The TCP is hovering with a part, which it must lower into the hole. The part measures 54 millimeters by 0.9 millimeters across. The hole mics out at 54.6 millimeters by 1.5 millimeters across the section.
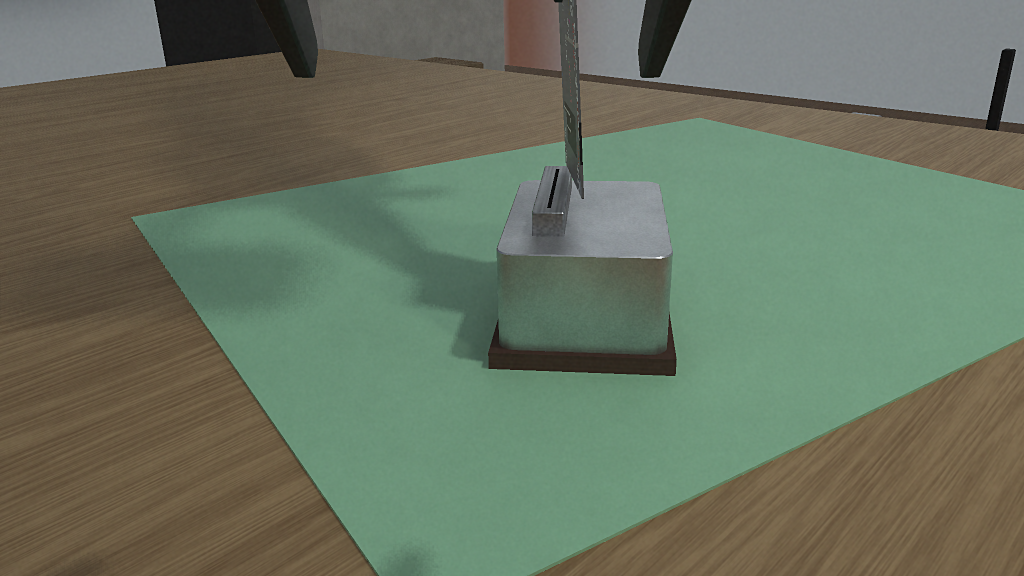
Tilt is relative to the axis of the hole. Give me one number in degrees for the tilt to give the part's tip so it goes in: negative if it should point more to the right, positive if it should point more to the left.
+3°

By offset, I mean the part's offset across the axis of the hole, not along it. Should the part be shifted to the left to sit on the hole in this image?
Yes

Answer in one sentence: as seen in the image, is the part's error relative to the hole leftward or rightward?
Its error is rightward.

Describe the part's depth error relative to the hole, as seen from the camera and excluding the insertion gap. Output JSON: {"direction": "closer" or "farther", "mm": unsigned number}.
{"direction": "farther", "mm": 2.7}

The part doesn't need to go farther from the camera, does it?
No, it doesn't.
